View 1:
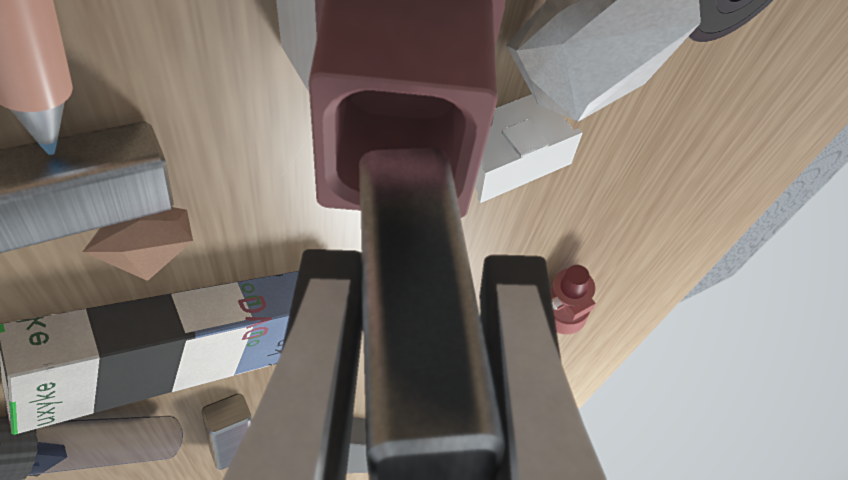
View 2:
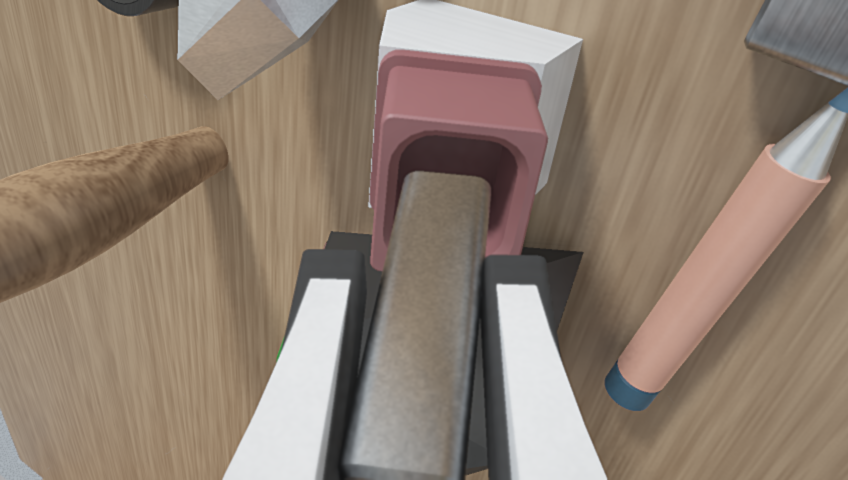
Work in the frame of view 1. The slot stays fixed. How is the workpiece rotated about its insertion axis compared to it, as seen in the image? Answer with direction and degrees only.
counterclockwise 5 degrees
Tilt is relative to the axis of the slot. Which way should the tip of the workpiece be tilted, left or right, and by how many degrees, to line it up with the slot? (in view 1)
Right, 6 degrees
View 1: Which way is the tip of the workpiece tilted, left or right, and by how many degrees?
Left, 6 degrees
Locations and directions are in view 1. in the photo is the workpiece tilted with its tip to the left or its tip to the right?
left
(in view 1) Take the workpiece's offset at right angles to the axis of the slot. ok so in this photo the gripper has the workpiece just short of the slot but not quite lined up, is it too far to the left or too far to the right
too far to the right
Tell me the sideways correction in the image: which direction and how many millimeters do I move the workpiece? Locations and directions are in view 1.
Left, 1.5 mm
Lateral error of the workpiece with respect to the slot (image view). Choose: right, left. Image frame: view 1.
Right
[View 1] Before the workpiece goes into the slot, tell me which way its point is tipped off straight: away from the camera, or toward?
Away
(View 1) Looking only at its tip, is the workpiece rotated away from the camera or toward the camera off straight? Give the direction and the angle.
Away from the camera, 12°
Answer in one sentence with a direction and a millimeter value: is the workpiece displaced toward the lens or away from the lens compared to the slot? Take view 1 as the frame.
It is displaced 2.1 mm away from the lens.
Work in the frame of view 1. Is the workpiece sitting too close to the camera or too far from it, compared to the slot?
Too far
